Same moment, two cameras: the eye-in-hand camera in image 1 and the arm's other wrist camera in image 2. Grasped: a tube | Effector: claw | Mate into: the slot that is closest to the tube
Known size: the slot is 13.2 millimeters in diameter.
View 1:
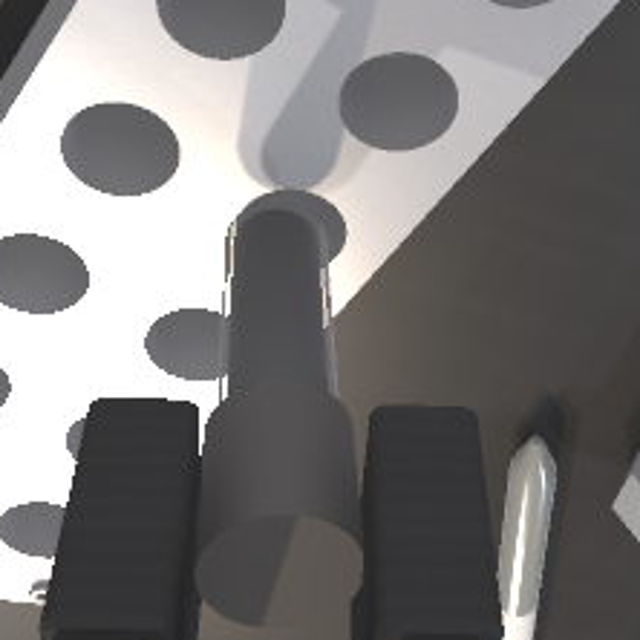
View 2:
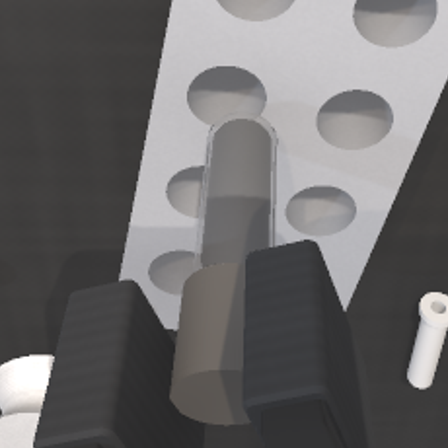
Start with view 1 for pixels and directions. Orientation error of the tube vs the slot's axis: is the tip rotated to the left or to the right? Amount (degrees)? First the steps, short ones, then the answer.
Tip at (275,236)
30 mm back along its center line: (278,439)
If it were straight, that would be at (261,458)
The difference has a component of 16.6 px to the right
At about 11.21 px/mm, that's 16.6 / 11.21 = 1.5 mm
Its back end leans asin(1.5 / 30) = 3° that way, so its tip points to the left
So: Left, 3°

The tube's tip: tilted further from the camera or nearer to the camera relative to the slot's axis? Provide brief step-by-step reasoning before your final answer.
Tip at (275,236)
30 mm back along its center line: (278,439)
If it were straight, that would be at (261,458)
The difference has a component of 18.0 px nearer to the camera
At about 7.33 px/mm, that's 18.0 / 7.33 = 2.5 mm
Its back end leans asin(2.5 / 30) = 5° that way, so its tip points further from the camera
So: Further

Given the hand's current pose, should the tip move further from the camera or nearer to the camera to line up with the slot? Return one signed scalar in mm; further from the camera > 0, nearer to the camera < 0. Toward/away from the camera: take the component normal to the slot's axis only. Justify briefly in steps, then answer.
View 1: tip at (275,236), slot at (290,233)
View 2: tip at (242,134), slot at (226,98)
Let g be the gap along the axis, d the offset away from view 1's camera, and s the offset to the right in view 1
s ≈ -1.6 mm
In view 1 it looks 0.4 mm out along the axis: 0.66 g + 0.75 d + 0.01 s = 0.4
In view 2 it looks 5.7 mm out along the axis: 0.61 g - 0.74 d + 0.28 s = 5.7
Solving: g = 5.2 mm, d = -4.0 mm
So: 4.0
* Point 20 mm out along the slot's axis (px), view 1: (284,362)
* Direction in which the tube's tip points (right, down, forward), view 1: [-0.09, -0.49, 0.87]
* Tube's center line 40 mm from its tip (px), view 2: (228,366)
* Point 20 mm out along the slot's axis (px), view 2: (221,182)
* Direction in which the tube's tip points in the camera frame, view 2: [-0.01, -0.63, 0.78]
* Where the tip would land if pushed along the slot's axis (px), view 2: (243,114)
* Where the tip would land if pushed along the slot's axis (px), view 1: (278,206)
